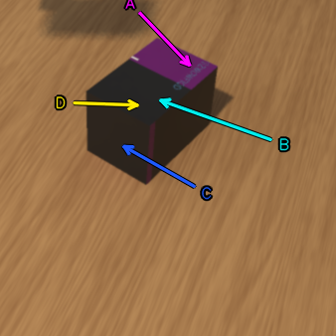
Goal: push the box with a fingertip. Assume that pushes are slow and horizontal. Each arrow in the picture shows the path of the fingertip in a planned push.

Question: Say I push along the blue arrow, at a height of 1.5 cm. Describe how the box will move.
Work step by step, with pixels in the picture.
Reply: The push goes from (194, 186) to (124, 146).
In the picture, it goes mostly left.
The center of mass is at (151, 108). Projected to the push's height, it's at (151, 118).
The push's line passes below the center of mass.
Pushing left, below the center of mass, turns it clockwise.
Answer: It slides, and turns clockwise by about 35° (seen from above).
